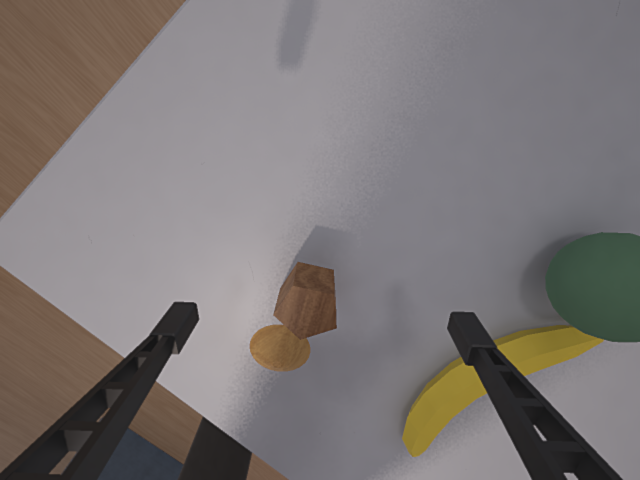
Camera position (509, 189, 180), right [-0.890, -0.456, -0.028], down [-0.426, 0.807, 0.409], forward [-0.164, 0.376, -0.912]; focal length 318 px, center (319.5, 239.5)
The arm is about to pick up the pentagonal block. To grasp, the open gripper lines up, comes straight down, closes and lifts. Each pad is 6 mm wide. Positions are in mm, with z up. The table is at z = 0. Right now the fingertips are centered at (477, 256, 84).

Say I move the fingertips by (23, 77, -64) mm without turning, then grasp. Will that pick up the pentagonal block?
No

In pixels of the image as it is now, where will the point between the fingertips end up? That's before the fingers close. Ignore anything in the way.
(236, 325)

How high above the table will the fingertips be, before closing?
20 mm
